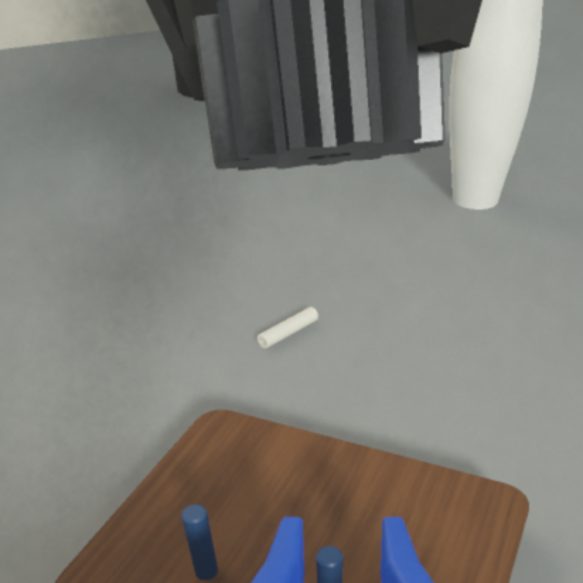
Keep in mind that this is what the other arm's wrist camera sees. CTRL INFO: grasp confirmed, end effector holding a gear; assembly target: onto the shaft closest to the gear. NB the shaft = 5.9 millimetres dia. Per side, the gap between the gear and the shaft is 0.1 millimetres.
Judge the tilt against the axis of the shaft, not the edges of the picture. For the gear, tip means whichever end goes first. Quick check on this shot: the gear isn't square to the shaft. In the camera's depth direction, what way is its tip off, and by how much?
Toward the camera, 23°
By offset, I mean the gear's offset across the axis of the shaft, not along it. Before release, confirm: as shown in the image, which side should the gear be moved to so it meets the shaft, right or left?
Left
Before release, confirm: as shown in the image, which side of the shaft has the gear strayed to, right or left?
Right
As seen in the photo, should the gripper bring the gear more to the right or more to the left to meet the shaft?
It should bring it more to the left.
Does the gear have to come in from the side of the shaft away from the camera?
Yes
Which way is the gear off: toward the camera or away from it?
Away from the camera, 1 mm.
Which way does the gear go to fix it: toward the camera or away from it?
Toward the camera, 1 mm.
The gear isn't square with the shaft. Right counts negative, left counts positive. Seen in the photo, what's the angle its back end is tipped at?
5°
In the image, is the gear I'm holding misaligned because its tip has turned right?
Yes
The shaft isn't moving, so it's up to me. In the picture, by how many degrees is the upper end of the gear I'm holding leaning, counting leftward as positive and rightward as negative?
5°
